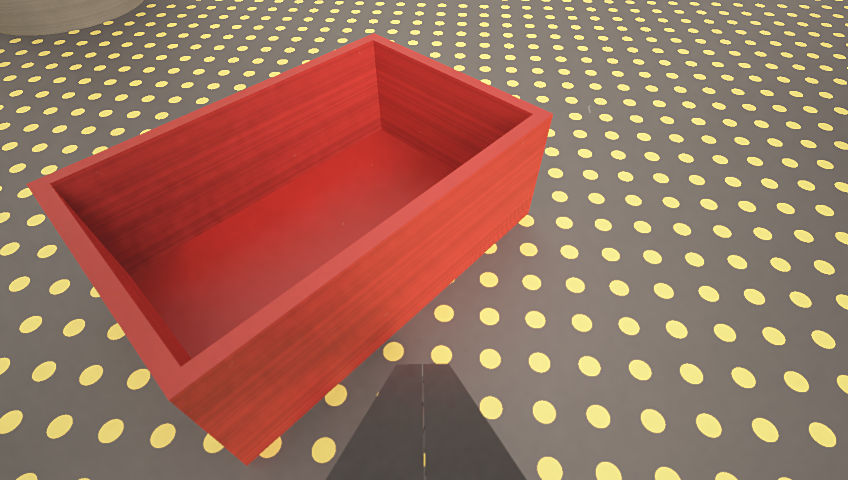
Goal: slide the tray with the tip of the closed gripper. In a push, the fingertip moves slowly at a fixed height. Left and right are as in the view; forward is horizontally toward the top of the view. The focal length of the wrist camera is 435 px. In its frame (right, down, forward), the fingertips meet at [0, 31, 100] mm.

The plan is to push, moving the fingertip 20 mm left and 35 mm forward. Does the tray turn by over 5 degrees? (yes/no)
no
